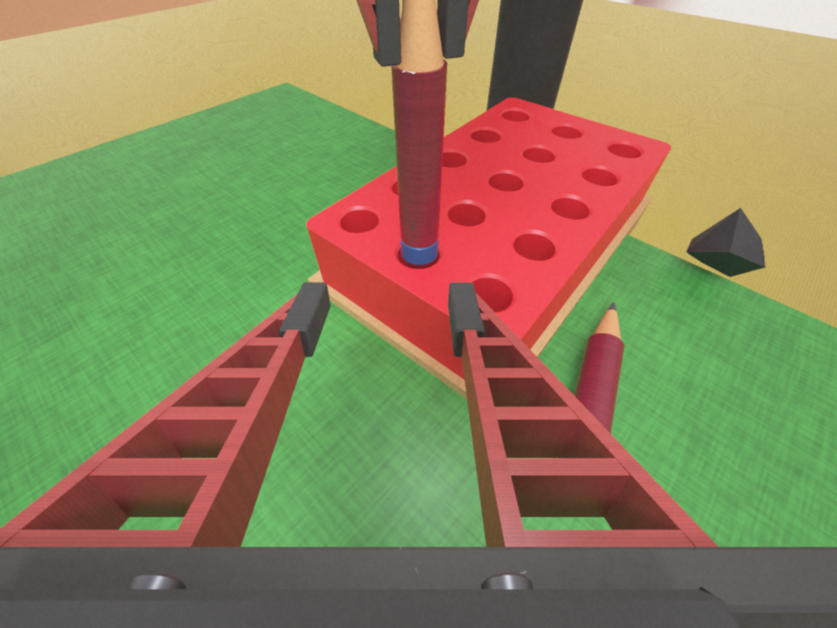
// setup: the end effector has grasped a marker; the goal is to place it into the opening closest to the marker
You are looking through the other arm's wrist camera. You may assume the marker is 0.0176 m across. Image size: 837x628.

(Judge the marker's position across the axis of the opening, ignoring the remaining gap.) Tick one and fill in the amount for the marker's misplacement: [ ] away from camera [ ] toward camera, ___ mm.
Toward camera, 1.3 mm
